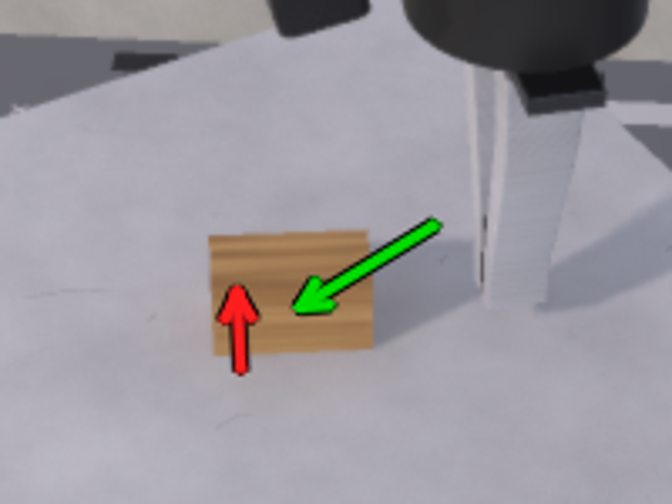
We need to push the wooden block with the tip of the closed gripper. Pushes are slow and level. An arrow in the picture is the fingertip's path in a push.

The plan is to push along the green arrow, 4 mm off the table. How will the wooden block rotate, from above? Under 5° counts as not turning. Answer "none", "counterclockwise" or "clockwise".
clockwise
